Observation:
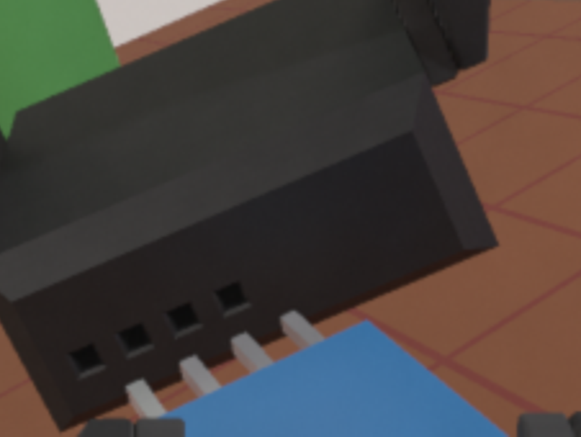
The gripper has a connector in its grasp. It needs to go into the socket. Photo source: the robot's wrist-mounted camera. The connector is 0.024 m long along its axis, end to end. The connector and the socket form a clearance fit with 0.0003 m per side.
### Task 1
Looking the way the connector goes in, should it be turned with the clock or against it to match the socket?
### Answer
Against it
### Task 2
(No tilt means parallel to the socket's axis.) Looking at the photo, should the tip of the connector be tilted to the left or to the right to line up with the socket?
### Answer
To the right.
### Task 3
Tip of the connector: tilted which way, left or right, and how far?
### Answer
21° to the left
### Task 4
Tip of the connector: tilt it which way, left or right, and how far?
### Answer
21° to the right
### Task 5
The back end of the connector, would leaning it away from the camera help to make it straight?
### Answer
Yes
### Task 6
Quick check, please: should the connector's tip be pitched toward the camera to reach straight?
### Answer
Yes
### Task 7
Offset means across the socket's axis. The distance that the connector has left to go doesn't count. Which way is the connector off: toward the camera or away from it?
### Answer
Toward the camera, 1.6 mm.
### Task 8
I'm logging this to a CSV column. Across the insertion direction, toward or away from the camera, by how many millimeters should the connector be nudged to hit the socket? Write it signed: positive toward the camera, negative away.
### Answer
-1.6
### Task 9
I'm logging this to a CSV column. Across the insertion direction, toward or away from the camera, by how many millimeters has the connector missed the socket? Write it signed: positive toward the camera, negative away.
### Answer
1.6
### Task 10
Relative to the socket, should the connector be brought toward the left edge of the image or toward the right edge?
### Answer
It should be brought toward the left edge.
